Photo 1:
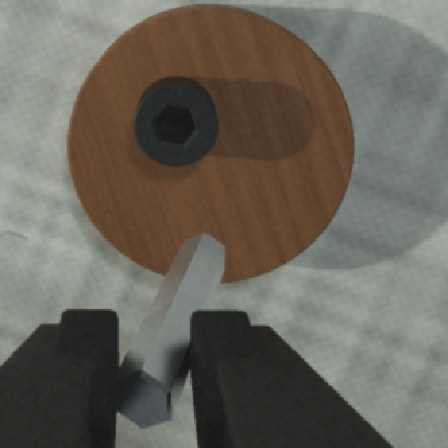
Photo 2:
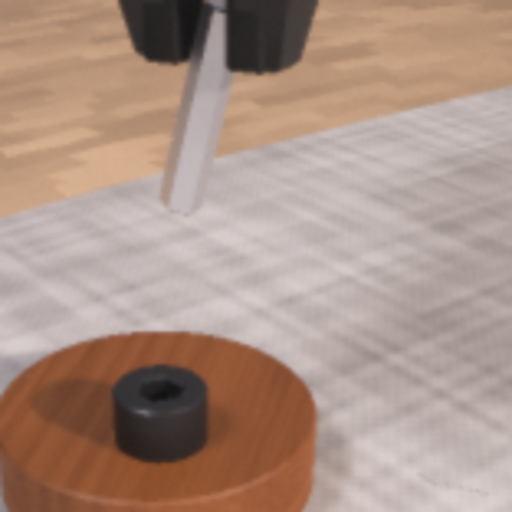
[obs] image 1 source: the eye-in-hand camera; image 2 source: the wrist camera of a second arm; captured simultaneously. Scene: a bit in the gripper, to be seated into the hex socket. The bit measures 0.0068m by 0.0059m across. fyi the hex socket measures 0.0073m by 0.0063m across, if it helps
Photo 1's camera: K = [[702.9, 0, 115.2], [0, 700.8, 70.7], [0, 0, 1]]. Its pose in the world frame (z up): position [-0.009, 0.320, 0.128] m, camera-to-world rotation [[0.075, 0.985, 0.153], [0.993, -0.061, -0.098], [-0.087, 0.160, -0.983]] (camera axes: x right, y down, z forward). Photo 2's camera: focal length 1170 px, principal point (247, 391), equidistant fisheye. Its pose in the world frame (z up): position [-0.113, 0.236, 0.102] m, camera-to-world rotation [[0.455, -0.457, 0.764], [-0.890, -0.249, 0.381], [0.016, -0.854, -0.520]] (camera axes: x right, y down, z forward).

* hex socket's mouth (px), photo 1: (175, 126)
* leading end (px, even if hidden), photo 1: (204, 253)
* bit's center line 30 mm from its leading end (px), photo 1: (149, 382)
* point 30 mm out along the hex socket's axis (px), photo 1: (174, 179)
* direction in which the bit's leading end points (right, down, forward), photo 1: [0.30, -0.20, 0.93]
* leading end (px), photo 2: (179, 205)
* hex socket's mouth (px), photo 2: (159, 387)
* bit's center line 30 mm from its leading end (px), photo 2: (222, 25)
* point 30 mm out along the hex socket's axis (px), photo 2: (155, 207)
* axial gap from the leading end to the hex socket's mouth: 25.1 mm
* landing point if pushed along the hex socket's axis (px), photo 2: (181, 347)
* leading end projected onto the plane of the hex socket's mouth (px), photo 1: (199, 194)
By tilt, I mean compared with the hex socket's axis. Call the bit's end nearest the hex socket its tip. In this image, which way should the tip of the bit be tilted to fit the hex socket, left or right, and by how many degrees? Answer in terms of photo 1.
Left, 13 degrees
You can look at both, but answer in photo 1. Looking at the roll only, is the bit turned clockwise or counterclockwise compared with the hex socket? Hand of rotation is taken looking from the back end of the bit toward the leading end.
clockwise
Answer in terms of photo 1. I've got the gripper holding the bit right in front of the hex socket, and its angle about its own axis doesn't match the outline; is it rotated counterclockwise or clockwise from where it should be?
It's rotated 18° clockwise from where it should be.
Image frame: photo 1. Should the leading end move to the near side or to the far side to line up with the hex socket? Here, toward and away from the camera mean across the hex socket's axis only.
near side
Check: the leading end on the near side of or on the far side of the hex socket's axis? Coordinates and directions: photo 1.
far side
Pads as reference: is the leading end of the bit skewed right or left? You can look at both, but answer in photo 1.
right
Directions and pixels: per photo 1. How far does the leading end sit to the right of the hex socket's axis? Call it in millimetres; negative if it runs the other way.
3.6
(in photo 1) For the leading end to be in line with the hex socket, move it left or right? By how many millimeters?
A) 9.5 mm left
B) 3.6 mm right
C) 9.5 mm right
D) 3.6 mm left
D
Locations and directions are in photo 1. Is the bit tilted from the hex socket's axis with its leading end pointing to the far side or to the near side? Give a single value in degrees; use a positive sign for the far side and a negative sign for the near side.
-2
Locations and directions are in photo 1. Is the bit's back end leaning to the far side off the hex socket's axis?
yes
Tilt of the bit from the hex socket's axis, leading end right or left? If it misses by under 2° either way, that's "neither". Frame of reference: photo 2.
left
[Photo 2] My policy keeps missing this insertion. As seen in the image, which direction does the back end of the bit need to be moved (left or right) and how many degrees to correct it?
Left, 12 degrees
